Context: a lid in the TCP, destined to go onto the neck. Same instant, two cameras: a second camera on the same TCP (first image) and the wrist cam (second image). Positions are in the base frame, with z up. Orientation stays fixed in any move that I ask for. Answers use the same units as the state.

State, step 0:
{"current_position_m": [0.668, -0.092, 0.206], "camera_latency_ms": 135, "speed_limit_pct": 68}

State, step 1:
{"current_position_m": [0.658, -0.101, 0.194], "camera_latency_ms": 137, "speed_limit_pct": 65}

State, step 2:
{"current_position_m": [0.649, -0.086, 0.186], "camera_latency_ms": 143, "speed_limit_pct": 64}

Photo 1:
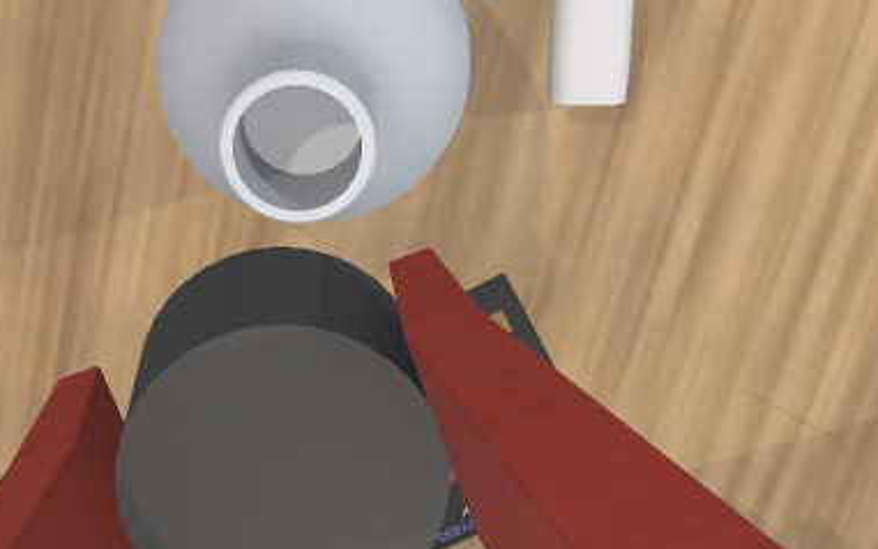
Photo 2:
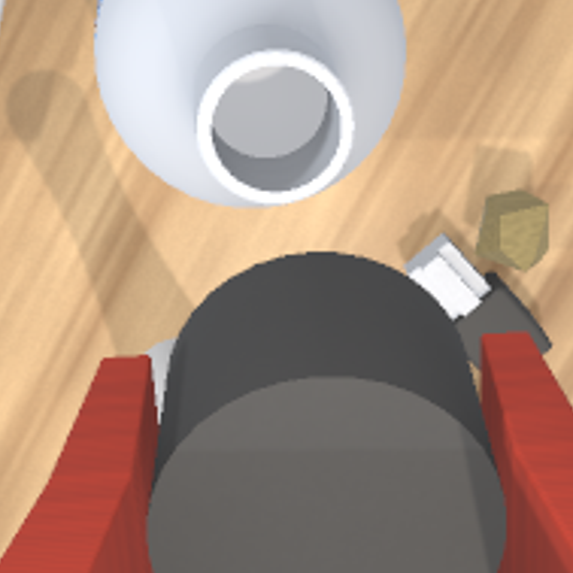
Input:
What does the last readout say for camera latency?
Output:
143 ms
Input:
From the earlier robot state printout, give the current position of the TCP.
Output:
[0.649, -0.086, 0.186]
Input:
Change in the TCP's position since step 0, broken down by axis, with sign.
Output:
[-0.019, 0.006, -0.020]
